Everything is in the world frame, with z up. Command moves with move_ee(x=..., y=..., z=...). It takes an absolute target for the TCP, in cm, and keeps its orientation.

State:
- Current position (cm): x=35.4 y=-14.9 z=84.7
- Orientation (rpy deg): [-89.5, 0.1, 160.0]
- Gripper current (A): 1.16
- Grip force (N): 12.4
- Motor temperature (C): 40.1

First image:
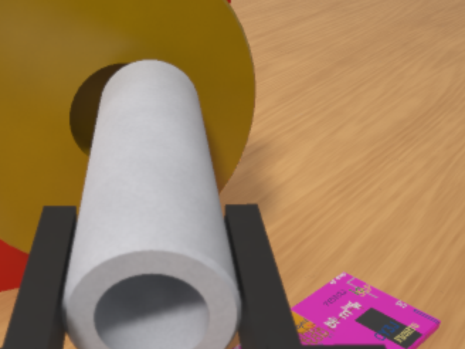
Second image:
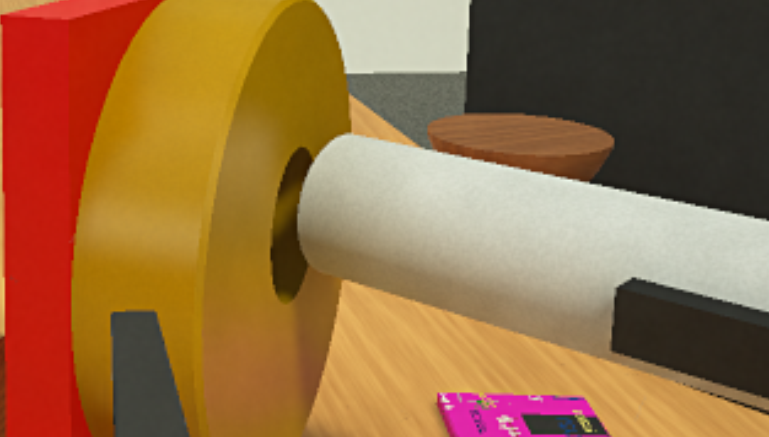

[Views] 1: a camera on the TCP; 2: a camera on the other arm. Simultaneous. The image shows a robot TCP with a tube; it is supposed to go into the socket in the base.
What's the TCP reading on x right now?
35.4

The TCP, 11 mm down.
move_ee(x=35.4, y=-14.9, z=83.6)
